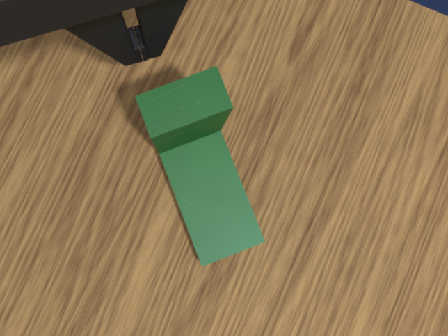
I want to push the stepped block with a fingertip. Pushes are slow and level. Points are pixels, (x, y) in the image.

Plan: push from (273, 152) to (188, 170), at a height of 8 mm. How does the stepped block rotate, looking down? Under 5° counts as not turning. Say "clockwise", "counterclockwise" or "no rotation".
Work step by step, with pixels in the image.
In the image, it goes mostly left.
The center of mass is at (195, 152).
The push's line passes below the center of mass.
Pushing left, below the center of mass, turns it clockwise.
Answer: clockwise
